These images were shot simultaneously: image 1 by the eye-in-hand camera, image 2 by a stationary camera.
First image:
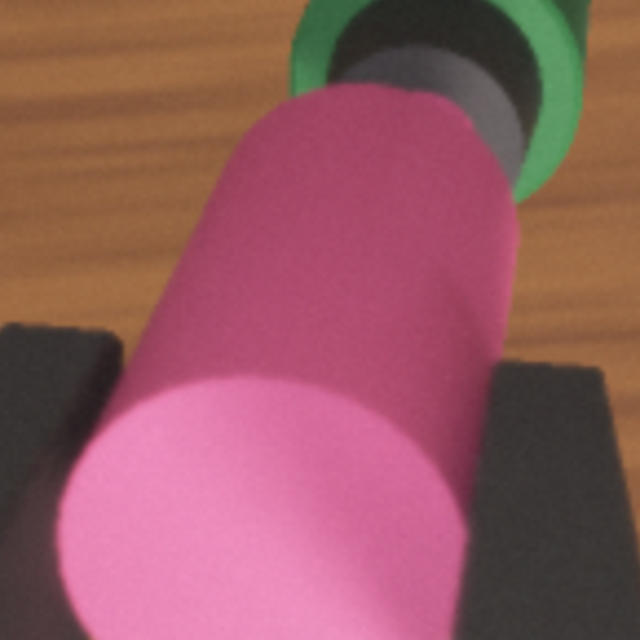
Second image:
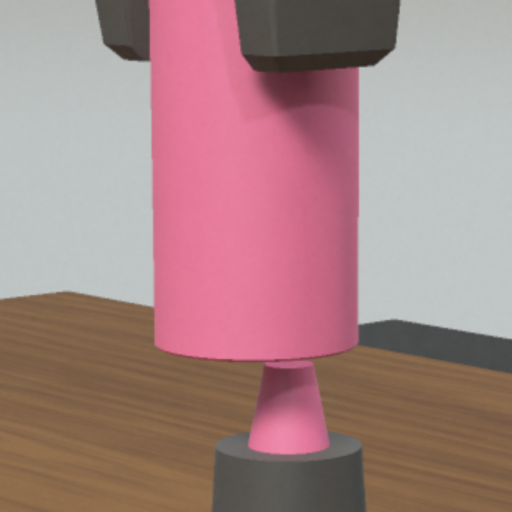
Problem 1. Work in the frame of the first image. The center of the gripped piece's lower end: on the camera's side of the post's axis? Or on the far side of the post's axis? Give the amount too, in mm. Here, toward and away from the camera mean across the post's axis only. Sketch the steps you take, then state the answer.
The first image: leading end at (367, 227), post at (408, 189)
The second image: leading end at (256, 344), post at (288, 363)
Let g be the gap along the axis, d the offset away from the first image's camera, and s the offset to the right in the first image
s ≈ -1.9 mm
In the first image it looks 3.0 mm out along the axis: 0.38 g + 0.93 d + 0.02 s = 3.0
In the second image it looks 1.9 mm out along the axis: 0.98 g - 0.06 d - 0.17 s = 1.9
Solving: g = 1.8 mm, d = 2.5 mm
Answer: Far side, 2.5 mm
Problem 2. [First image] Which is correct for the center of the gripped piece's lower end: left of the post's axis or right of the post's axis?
Left
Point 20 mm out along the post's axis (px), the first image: (374, 317)
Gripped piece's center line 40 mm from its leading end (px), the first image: (272, 537)
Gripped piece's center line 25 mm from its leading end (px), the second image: (255, 86)
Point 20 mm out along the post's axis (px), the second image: (288, 158)
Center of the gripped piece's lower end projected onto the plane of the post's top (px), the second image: (257, 362)
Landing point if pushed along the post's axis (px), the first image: (370, 217)
